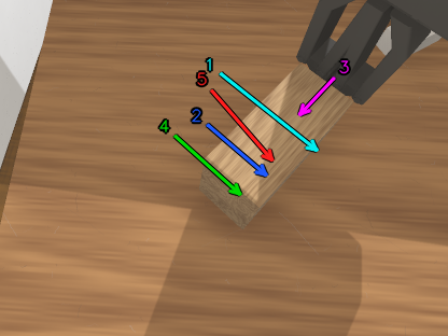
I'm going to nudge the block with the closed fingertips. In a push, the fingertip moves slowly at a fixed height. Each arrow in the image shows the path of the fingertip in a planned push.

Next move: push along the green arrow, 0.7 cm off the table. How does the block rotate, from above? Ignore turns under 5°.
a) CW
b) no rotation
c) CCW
c
